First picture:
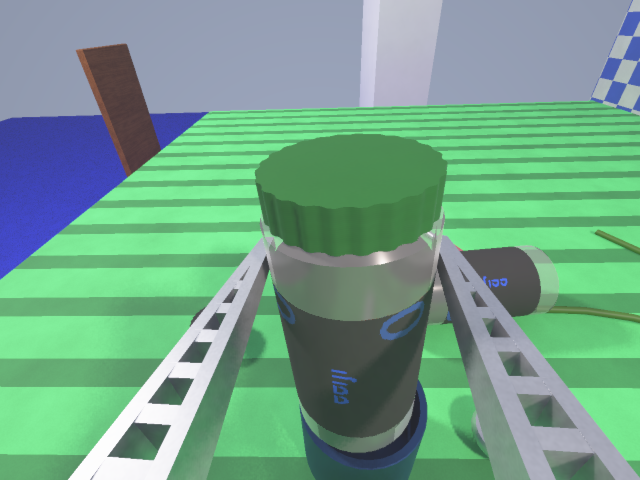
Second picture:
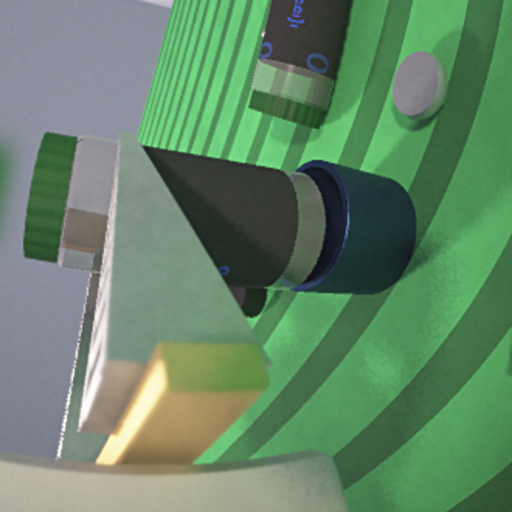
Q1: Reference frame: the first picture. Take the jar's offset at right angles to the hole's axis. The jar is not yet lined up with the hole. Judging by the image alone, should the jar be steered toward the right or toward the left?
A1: Toward the right
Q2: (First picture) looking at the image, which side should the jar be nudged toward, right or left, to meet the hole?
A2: right
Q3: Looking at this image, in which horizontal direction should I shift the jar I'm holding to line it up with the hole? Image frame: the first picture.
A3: To the right.
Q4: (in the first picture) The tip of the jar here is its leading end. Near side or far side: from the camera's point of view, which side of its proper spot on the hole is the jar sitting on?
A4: Near side
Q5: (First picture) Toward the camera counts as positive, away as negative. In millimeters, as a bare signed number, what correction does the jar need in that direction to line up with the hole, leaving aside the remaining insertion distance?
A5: -1.2
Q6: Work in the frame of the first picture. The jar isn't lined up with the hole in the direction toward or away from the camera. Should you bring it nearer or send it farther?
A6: Farther
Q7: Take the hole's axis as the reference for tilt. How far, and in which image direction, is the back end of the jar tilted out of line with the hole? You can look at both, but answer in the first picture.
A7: 3° to the left
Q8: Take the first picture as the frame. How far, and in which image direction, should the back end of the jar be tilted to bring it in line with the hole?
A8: 3° to the right
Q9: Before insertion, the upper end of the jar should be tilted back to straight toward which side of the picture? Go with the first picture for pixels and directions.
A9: Right
